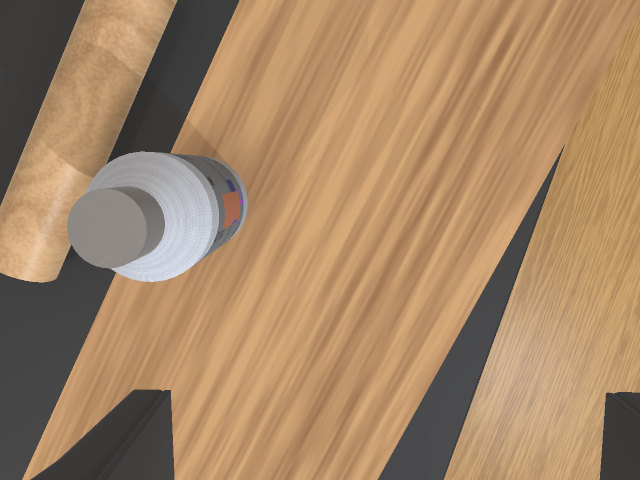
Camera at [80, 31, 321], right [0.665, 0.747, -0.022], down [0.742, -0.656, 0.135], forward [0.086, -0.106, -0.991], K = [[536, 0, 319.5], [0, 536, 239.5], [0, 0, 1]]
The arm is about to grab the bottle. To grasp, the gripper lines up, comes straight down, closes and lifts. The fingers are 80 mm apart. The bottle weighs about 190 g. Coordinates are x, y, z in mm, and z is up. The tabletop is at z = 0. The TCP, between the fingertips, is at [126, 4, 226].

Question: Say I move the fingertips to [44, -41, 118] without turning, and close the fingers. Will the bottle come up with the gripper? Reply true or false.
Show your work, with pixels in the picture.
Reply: Open fingertips: [25, 222] and [232, 222]
Their height above the table: 118 mm
Way in: clear.
The fingers overlap it by 19 mm from their tips.
Width at the pads: 27 mm
Once gripped, the pads press on it head-on.
Weight: about 190 g
Center of mass: [173, 210], 0 mm horizontally from the middle of where it's gripped
The pads can hold that.
Answer: true

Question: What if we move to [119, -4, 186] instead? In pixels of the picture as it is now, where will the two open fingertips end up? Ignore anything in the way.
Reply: [178, 370] and [484, 371]

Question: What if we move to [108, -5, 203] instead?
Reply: [120, 362] and [470, 364]

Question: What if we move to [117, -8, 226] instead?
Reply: [96, 448] and [520, 452]

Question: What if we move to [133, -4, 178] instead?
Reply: [220, 392] and [507, 394]

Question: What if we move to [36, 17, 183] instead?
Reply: [17, 74] and [334, 72]
